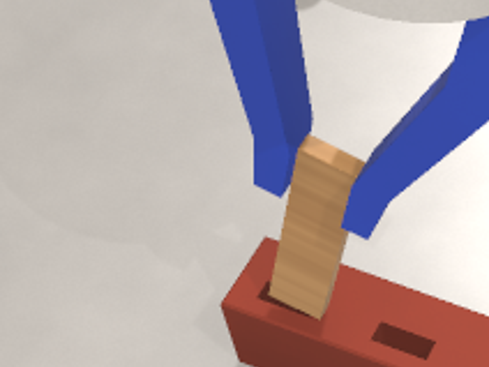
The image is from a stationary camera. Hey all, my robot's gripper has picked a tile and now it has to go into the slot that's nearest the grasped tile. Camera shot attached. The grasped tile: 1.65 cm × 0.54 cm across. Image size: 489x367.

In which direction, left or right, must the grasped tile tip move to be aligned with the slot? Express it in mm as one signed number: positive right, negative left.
-2.6
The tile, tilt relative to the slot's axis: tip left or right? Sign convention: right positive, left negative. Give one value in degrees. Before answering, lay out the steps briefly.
Tip at [298, 300]
50 mm back along its center line: [319, 211]
If it were straight, that would be at [273, 196]
The difference has a component of 41.5 px right
At about 3.88 px/mm, that's 41.5 / 3.88 = 10.7 mm
Its back end leans asin(10.7 / 50) = 12° that way, so its tip points left
Answer: -12
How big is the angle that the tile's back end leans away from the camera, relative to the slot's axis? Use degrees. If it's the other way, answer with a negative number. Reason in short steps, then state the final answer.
Tip at [298, 300]
50 mm back along its center line: [319, 211]
If it were straight, that would be at [273, 196]
The difference has a component of 21.0 px toward the camera
At about 3.02 px/mm, that's 21.0 / 3.02 = 7.0 mm
Its back end leans asin(7.0 / 50) = 8° that way, so its tip points away from the camera
Answer: -8
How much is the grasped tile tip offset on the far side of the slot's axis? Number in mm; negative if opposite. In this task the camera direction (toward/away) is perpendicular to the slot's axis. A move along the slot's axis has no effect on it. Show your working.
Tip at [298, 300], slot at [289, 299]
Gap along the axis ≈ 3.3 mm
Pushed straight in, it lands at [300, 306]
Its miss has a component of 10.2 px toward the camera
Scale that way ≈ 2.81 px/mm
Offset = 10.2 / 2.81 = 3.6 mm
Answer: -3.6
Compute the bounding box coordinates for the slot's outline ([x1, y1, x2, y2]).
[256, 280, 321, 317]
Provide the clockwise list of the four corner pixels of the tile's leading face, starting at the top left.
[277, 281], [328, 306], [320, 320], [268, 295]
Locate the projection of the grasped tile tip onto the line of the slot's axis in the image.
[287, 292]
